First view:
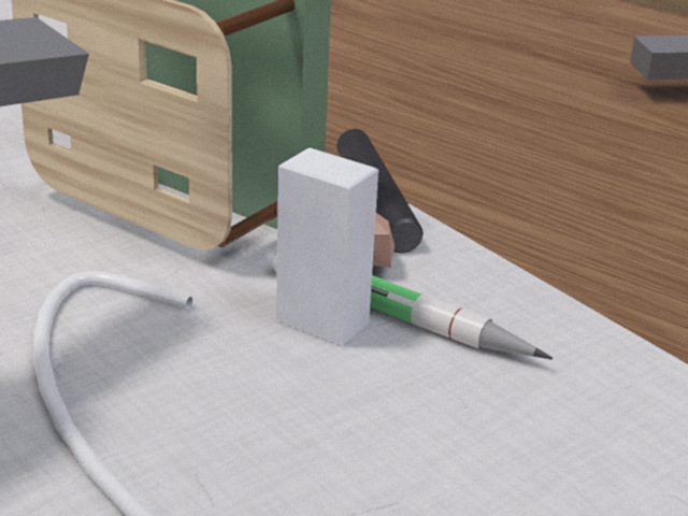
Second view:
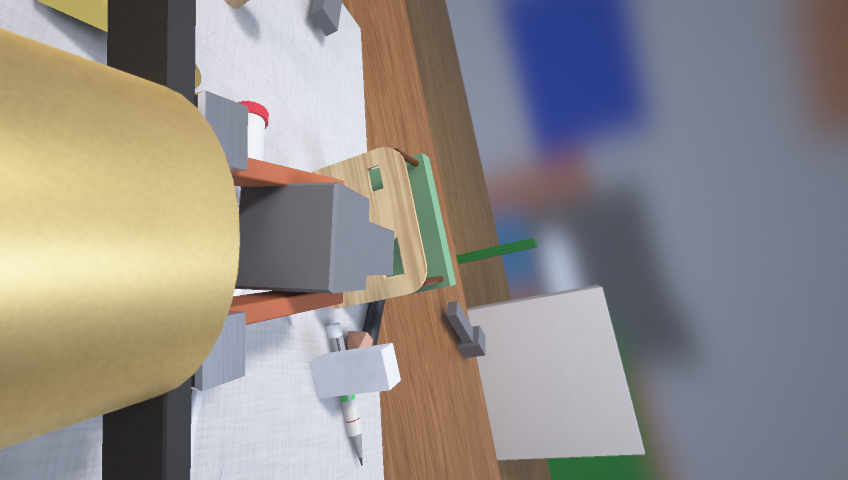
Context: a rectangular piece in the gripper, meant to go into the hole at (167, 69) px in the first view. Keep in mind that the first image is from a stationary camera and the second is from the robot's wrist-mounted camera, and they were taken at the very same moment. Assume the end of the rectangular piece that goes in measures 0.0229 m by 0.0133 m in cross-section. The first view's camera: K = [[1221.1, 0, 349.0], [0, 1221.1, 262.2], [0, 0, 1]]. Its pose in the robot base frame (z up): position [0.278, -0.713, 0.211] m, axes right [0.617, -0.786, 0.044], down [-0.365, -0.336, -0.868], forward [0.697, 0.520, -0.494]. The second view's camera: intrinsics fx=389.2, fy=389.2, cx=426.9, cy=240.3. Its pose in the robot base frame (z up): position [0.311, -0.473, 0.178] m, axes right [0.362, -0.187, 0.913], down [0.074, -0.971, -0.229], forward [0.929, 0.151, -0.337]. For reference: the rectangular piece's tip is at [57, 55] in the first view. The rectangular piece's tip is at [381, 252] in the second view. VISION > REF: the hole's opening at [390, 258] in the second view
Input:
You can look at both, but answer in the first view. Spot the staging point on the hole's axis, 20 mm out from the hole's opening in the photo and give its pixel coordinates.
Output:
[123, 87]
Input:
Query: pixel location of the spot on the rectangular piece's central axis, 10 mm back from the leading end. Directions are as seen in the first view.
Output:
[30, 59]
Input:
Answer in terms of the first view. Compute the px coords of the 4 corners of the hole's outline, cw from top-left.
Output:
[140, 41], [194, 58], [195, 98], [142, 80]
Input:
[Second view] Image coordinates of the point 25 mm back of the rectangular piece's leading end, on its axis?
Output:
[364, 249]
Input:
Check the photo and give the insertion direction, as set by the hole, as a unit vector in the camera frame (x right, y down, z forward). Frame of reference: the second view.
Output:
[0.35, 0.03, 0.94]
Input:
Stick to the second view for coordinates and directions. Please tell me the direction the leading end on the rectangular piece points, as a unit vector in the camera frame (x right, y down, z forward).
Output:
[0.19, 0.08, 0.98]
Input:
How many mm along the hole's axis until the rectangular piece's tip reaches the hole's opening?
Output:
45 mm
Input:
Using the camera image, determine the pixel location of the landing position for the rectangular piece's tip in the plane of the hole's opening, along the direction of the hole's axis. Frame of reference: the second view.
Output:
[414, 252]
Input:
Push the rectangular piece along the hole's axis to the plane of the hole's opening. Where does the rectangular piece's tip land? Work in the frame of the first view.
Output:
[166, 18]
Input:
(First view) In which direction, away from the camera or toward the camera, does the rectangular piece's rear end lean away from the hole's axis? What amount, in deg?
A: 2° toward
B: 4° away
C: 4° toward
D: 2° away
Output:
C
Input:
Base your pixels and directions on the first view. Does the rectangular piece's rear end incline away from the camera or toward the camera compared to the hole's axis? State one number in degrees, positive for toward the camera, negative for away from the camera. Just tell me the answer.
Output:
4
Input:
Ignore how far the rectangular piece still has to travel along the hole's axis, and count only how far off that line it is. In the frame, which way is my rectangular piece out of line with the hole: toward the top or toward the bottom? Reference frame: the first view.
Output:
top
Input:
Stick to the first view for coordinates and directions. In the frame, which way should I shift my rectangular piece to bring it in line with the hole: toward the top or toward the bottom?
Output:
bottom
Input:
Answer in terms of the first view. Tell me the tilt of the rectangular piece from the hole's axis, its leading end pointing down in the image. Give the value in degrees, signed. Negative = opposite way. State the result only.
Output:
9
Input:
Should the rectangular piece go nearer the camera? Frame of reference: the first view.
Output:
No
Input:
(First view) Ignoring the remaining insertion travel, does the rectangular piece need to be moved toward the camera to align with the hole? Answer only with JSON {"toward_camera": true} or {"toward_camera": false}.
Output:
{"toward_camera": false}
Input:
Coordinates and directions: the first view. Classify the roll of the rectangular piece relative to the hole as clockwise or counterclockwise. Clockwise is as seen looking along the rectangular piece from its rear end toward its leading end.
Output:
clockwise
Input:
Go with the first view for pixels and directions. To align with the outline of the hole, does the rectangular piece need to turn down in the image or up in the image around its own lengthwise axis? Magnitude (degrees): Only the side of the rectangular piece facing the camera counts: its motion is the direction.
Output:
14° up
